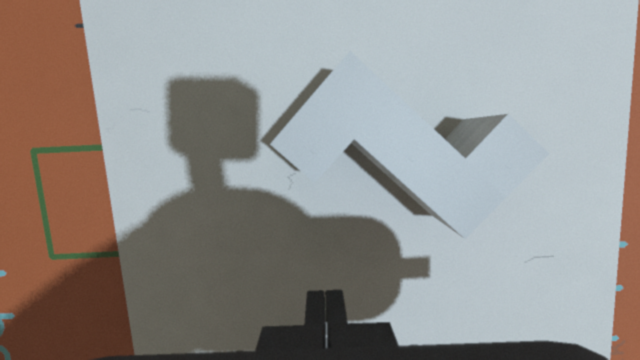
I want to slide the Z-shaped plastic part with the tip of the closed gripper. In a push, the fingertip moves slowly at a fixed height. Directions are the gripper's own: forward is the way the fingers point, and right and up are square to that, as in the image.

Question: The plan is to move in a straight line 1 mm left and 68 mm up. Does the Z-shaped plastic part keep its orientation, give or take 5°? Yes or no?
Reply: No

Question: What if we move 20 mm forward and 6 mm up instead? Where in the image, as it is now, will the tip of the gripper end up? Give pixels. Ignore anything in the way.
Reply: [323, 267]
